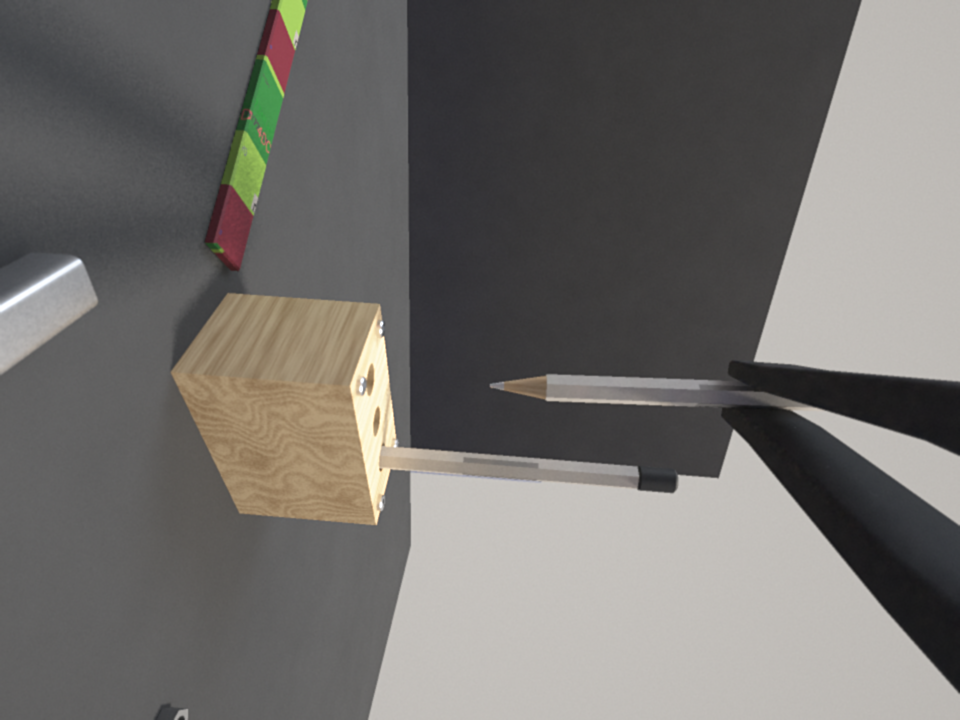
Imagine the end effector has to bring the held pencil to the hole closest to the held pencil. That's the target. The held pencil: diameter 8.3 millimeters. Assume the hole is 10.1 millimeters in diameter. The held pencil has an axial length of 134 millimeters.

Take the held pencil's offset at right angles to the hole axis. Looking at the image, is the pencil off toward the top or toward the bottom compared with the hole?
It's off toward the top of the image.

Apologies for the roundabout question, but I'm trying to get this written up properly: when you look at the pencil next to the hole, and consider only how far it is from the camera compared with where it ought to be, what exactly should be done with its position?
Move it closer to the camera

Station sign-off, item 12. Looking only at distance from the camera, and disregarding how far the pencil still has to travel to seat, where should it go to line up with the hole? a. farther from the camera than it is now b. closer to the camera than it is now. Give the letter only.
b

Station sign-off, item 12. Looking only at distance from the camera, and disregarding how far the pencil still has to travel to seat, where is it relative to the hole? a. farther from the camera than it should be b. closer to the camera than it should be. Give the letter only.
a

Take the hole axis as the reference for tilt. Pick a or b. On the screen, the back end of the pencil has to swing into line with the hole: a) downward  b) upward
a
